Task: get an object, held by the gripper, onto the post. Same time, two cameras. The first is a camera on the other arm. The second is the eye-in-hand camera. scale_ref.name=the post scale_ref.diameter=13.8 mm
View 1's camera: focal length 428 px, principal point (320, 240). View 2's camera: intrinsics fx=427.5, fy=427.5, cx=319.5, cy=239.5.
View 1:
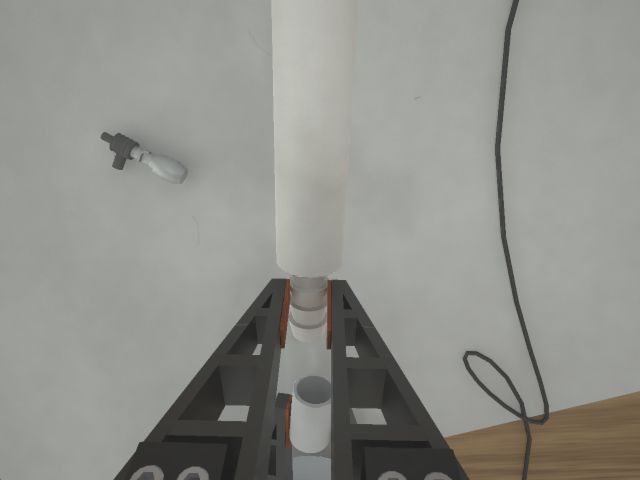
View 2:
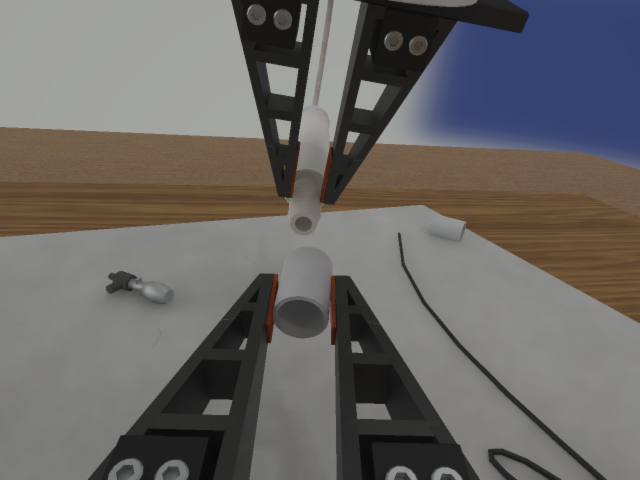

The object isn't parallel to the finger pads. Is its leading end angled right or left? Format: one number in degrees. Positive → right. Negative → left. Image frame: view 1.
3
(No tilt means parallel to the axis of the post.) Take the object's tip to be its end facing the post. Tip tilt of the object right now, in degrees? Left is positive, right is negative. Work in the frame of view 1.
-3°
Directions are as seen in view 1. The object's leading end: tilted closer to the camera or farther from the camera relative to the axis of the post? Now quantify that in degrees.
closer, 1 deg
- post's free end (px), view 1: (308, 332)
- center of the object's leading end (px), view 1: (314, 389)
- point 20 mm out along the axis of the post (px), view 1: (307, 374)
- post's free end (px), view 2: (303, 224)
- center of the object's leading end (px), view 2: (308, 266)
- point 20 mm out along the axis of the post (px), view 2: (300, 252)
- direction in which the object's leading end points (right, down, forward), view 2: [0.07, -0.54, 0.84]
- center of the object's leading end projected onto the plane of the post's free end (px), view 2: (311, 225)
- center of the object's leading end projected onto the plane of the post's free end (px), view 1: (316, 332)
